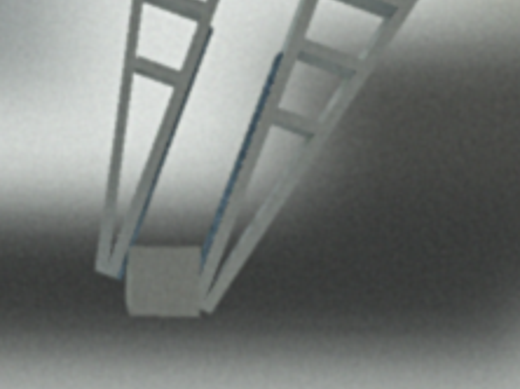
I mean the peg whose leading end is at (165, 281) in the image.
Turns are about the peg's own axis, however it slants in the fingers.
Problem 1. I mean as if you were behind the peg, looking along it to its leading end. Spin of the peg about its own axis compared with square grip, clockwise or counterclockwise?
Clockwise
